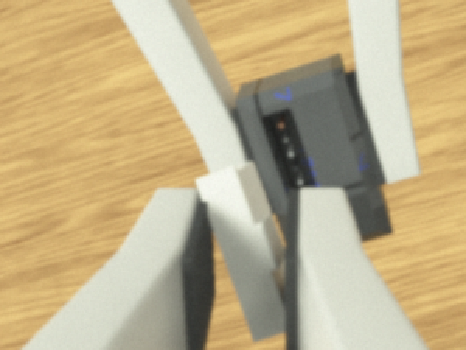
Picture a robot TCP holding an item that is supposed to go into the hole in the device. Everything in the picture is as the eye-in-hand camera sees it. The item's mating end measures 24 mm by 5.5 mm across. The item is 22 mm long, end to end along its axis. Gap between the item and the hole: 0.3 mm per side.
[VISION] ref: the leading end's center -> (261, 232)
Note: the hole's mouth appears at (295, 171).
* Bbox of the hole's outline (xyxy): [259, 107, 329, 232]
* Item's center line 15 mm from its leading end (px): (250, 247)
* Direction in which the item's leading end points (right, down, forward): [0.14, -0.10, 0.99]
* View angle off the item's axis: 11°
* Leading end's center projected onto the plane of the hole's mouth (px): (269, 188)
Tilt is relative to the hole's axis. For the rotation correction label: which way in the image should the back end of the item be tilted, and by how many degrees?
Right, 5°
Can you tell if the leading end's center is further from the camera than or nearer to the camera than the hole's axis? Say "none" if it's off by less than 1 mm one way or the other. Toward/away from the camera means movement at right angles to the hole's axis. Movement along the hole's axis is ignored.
Further
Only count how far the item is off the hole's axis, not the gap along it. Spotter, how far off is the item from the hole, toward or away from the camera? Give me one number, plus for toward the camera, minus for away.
-4.2 mm
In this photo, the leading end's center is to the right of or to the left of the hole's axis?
Left
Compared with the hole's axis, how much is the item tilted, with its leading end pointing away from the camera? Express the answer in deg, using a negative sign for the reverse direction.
13
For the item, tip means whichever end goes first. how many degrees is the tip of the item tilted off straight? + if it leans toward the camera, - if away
-13°
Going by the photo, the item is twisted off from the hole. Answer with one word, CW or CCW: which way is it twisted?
CCW
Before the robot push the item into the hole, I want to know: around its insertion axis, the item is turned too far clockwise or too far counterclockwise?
Too far counterclockwise
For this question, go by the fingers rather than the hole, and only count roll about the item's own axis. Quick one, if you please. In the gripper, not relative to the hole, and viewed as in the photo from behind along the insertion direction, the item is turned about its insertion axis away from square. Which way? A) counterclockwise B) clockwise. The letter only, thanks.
A
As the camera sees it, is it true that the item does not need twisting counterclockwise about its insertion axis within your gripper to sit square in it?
Yes
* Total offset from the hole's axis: 0.61 cm
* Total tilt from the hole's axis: 14°
